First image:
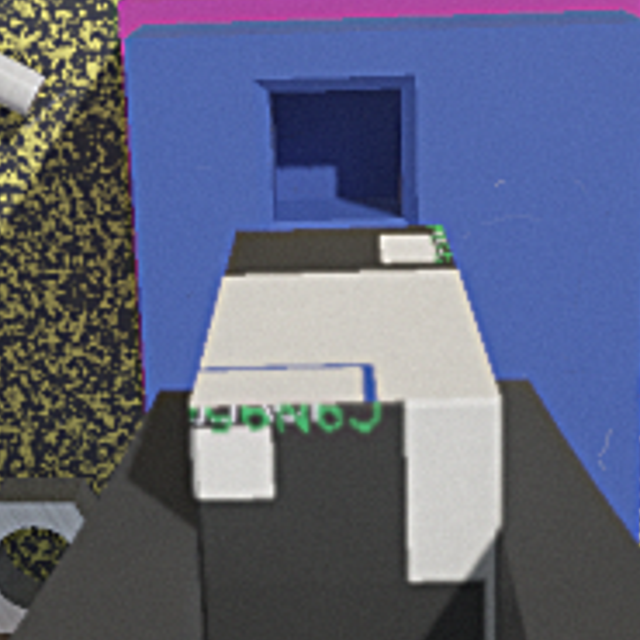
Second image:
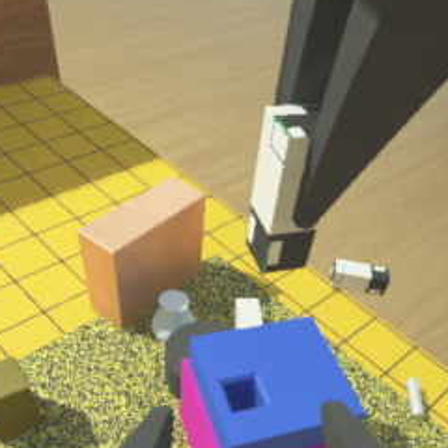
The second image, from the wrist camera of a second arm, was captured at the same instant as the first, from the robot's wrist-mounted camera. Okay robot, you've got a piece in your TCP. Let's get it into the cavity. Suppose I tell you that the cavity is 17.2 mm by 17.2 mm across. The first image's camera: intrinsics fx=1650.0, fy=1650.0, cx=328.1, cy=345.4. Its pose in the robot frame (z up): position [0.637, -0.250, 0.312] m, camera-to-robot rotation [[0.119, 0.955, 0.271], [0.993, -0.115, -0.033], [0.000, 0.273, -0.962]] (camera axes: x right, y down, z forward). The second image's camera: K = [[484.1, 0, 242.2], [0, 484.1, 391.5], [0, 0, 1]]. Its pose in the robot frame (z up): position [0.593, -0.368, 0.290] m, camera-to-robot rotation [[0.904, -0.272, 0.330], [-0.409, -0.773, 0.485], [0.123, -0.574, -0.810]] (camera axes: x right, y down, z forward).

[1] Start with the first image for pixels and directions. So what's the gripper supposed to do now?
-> It's lined up and straight, so slide it straight in.
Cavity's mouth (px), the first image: (336, 158)
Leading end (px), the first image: (341, 326)
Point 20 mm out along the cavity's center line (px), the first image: (337, 186)
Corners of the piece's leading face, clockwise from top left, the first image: (236, 230), (442, 223), (444, 419), (245, 425)
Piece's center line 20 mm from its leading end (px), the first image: (344, 400)
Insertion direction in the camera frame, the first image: [0.00, -0.27, 0.96]
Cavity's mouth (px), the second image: (244, 392)
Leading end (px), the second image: (274, 256)
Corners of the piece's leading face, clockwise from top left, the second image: (245, 243), (287, 238), (305, 268), (261, 275)
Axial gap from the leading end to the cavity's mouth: 83.5 mm
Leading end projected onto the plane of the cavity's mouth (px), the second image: (244, 392)
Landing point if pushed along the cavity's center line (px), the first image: (336, 158)
